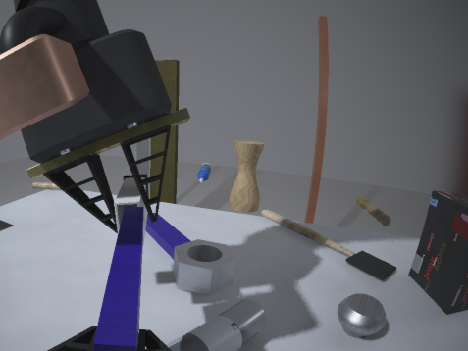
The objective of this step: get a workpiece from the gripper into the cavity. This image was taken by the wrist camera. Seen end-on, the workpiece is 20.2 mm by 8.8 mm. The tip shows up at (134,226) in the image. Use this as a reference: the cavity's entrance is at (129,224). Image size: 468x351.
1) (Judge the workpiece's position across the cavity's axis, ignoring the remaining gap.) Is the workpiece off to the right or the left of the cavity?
It's off to the right.
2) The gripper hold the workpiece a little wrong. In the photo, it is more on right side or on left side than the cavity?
Right side
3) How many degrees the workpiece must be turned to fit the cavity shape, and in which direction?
5.8° counterclockwise
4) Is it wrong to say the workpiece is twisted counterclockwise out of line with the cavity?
Yes
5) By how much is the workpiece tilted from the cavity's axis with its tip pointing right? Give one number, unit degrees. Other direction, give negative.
-1.9
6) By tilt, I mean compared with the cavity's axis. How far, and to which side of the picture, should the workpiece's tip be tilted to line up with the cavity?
1.9° to the right
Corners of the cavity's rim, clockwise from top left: (116,205), (137,203), (140,243), (121,244)
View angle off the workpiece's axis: 23.9°
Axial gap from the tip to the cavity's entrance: 2.8 mm
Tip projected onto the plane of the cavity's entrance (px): (134,224)
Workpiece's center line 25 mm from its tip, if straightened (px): (128,251)
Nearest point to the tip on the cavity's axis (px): (128,227)
